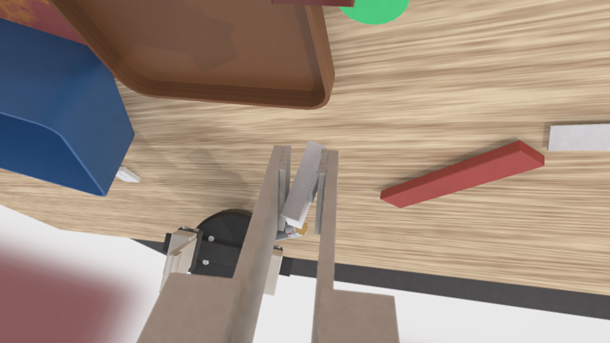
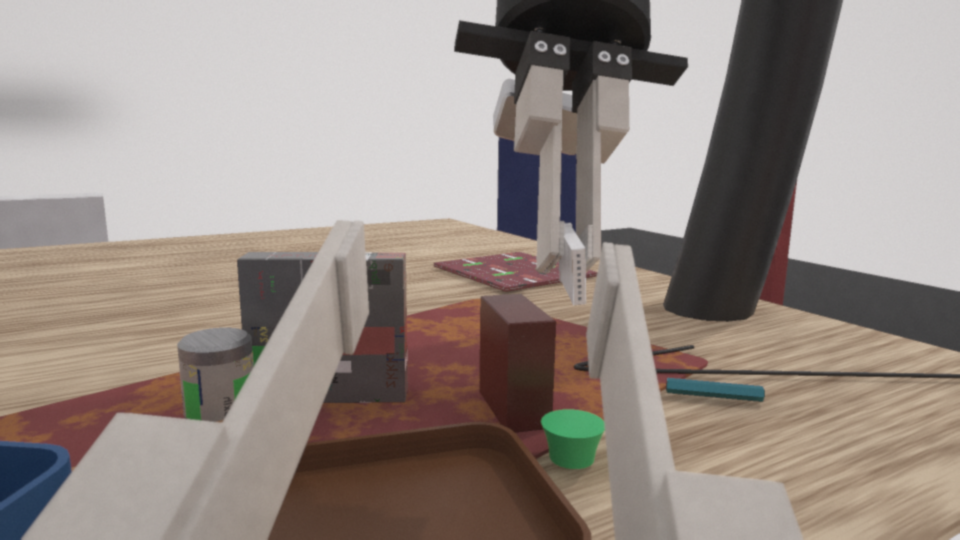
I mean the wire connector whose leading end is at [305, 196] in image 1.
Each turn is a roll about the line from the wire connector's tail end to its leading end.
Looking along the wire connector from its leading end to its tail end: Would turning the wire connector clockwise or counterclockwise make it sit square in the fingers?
clockwise
